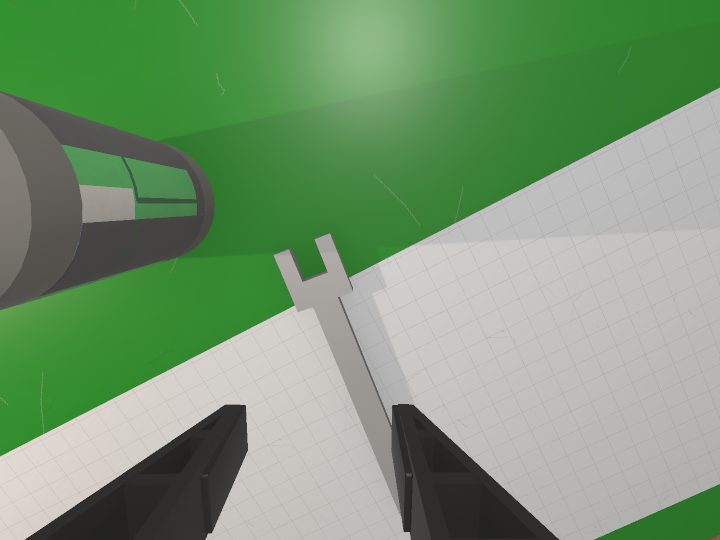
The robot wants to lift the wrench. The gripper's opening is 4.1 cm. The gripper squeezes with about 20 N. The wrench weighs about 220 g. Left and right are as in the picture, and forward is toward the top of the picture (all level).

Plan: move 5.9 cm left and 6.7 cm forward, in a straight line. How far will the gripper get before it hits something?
About 6.4 cm
